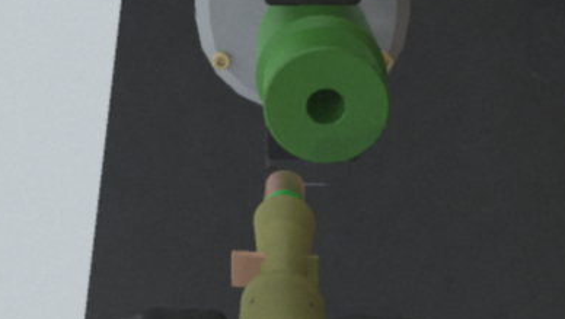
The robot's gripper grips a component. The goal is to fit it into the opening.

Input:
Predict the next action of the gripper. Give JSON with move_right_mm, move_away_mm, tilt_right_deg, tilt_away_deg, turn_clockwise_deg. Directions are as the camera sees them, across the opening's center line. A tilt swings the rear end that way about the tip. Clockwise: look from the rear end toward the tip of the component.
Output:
{"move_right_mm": 7.6, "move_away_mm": -8.6, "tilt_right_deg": 2, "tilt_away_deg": 0, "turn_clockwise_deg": 0}

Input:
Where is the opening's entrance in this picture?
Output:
(326, 107)

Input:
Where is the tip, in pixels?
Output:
(285, 185)

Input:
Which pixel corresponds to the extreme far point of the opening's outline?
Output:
(327, 124)

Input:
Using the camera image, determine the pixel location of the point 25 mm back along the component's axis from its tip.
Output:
(282, 297)

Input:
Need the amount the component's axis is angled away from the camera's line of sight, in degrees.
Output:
30°

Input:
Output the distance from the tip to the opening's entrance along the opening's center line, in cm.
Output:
0.8 cm

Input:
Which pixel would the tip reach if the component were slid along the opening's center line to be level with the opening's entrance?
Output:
(284, 159)

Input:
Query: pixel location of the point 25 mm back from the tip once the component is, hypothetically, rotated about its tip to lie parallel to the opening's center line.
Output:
(289, 297)

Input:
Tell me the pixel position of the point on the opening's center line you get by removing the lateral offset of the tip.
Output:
(330, 130)
